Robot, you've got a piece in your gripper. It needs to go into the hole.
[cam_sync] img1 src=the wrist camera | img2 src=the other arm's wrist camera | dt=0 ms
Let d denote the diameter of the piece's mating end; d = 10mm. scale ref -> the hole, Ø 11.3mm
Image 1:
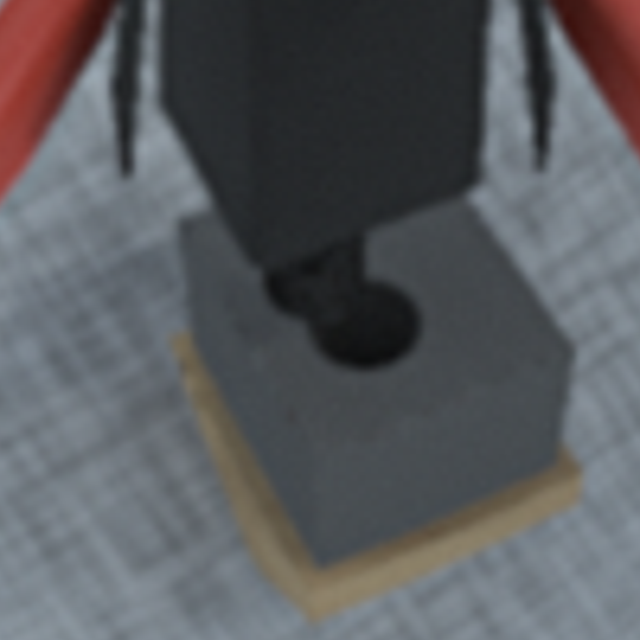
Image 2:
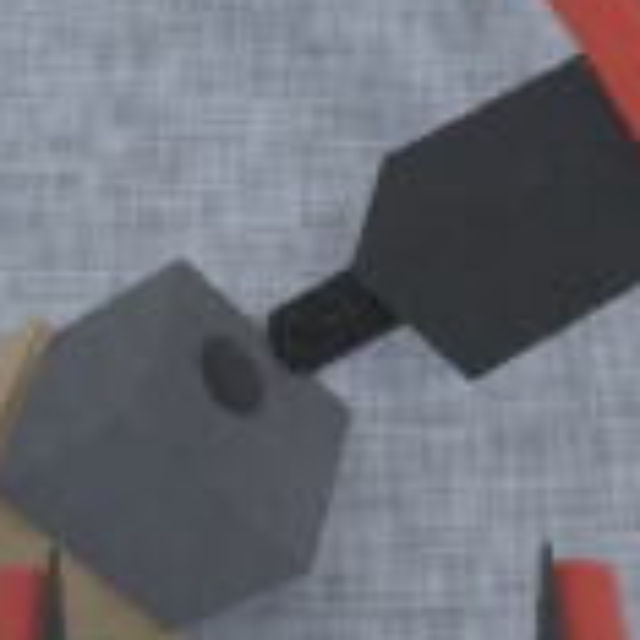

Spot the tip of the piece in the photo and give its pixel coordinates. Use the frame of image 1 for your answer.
[312, 283]

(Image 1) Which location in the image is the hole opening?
[364, 323]

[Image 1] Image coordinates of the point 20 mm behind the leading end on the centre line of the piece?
[316, 163]

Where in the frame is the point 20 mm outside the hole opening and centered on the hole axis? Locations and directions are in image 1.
[364, 211]

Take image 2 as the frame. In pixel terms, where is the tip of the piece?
[291, 342]

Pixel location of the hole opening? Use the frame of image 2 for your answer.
[230, 375]

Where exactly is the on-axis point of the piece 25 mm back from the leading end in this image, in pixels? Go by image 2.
[437, 262]

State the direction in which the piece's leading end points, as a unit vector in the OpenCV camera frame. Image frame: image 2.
[-0.70, 0.45, 0.56]

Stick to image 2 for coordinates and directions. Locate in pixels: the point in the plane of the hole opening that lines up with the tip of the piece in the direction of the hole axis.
[251, 364]

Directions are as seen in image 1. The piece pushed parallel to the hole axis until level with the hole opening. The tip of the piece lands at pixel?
[314, 321]

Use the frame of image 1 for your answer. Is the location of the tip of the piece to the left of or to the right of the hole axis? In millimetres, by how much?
Left, 5.0 mm

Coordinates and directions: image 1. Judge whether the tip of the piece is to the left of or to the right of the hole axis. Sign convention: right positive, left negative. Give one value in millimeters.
-5.0

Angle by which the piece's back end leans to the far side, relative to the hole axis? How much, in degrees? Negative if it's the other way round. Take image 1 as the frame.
0

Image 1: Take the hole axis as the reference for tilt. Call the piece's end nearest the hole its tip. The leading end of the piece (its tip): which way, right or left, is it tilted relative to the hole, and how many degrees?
Left, 2°

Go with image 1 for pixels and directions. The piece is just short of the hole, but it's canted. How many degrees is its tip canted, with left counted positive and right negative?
+2°
